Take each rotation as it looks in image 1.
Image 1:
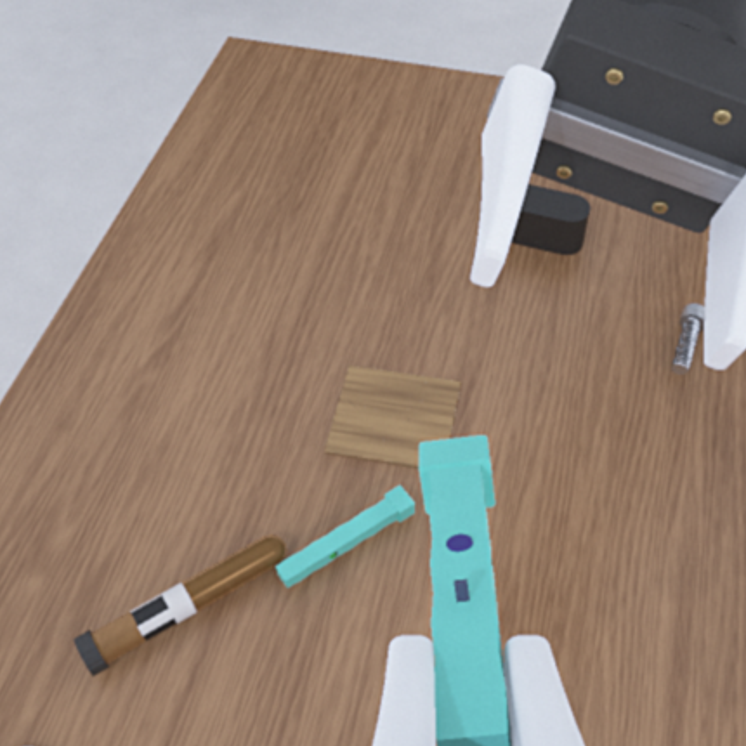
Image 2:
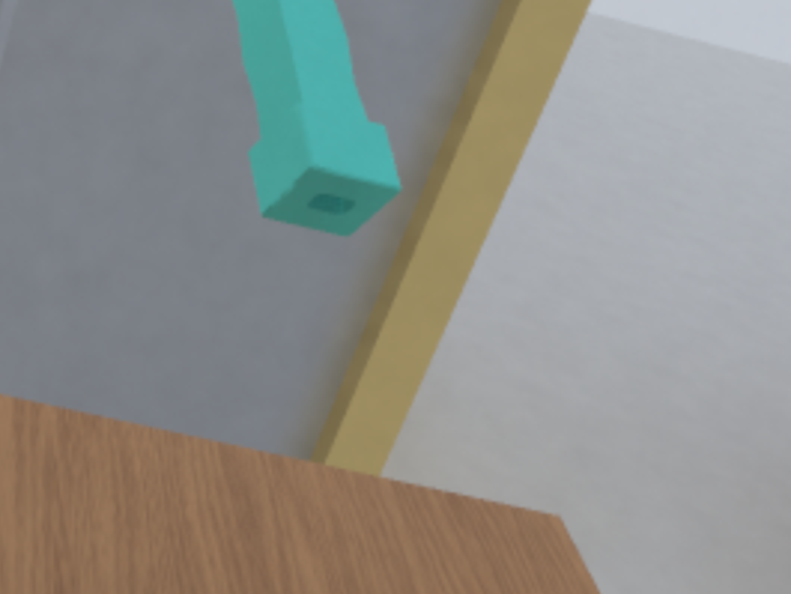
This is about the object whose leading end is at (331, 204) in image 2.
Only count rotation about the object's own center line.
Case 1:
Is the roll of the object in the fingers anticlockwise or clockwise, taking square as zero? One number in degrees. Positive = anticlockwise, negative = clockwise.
8
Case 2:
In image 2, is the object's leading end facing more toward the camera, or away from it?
toward
